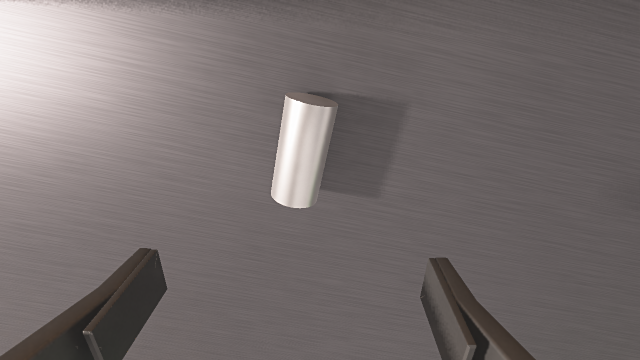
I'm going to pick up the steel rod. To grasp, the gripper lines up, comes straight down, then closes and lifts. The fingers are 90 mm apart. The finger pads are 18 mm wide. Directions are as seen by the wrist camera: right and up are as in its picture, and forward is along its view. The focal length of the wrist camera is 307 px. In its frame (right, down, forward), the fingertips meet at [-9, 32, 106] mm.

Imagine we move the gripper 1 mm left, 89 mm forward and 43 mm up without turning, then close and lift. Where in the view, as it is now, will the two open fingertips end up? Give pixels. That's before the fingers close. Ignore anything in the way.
[232, 160] and [374, 164]

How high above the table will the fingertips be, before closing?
33 mm

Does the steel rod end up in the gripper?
No
